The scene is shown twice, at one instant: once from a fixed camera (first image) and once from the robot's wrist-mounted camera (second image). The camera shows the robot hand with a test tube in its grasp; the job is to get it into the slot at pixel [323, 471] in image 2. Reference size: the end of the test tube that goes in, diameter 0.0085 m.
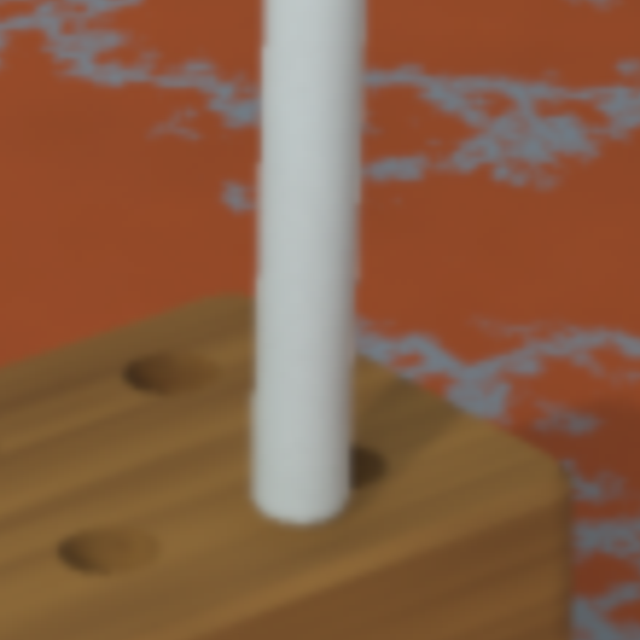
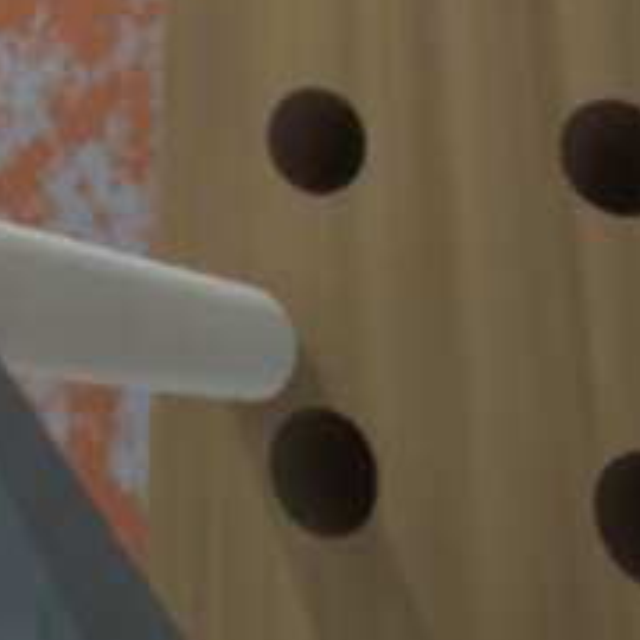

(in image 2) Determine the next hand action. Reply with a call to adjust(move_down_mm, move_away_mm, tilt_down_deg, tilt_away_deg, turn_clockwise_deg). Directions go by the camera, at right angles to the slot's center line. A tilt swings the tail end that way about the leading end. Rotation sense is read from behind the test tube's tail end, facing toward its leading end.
adjust(8.0, -6.2, -2, -2, 0)
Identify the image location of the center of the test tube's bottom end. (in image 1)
(300, 501)
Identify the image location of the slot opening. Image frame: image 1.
(337, 467)
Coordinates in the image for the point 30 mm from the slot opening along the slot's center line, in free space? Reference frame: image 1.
(331, 156)
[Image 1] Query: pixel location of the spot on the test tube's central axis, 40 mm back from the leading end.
(313, 80)
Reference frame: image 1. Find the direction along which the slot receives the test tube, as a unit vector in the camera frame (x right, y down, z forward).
[0.02, 0.86, 0.52]
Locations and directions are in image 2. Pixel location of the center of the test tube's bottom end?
(250, 343)
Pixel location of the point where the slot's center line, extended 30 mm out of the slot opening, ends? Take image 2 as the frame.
(204, 455)
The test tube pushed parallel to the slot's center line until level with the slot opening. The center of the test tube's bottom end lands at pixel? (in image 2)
(256, 345)
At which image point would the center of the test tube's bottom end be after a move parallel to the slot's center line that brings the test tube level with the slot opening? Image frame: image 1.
(300, 516)
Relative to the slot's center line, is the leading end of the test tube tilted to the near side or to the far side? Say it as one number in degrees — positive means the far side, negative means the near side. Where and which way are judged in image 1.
1
